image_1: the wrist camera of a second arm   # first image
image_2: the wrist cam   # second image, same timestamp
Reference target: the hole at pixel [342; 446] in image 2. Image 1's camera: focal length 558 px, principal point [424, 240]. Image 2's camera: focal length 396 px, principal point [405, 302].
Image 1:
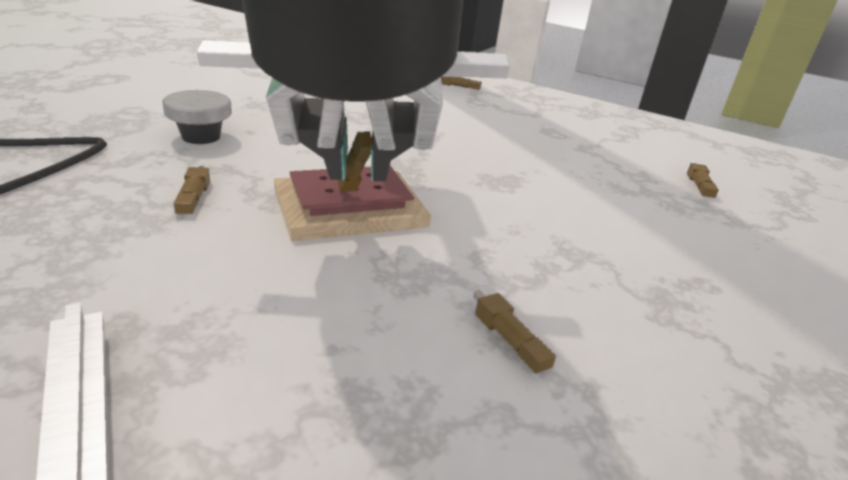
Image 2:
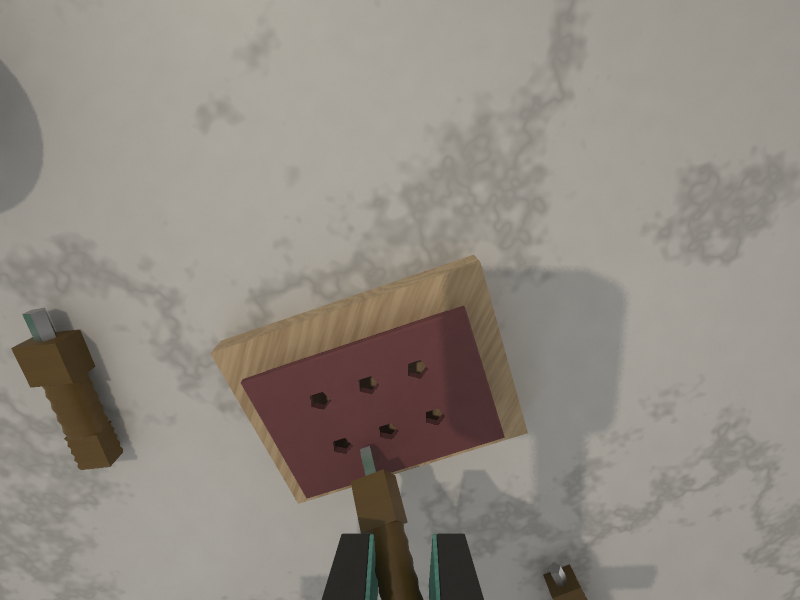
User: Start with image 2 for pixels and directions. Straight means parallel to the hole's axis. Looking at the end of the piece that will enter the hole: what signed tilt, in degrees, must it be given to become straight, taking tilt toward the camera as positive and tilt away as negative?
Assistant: -32°

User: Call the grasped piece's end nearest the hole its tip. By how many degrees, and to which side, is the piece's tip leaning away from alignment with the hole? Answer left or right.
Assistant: 18 degrees, left

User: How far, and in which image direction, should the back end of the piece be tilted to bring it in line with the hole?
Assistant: 18° to the left

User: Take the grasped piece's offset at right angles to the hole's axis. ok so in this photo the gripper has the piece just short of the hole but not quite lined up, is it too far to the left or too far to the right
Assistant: too far to the right

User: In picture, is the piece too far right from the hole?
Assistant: Yes

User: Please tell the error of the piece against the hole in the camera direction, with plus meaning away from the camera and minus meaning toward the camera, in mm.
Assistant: -0.8 mm
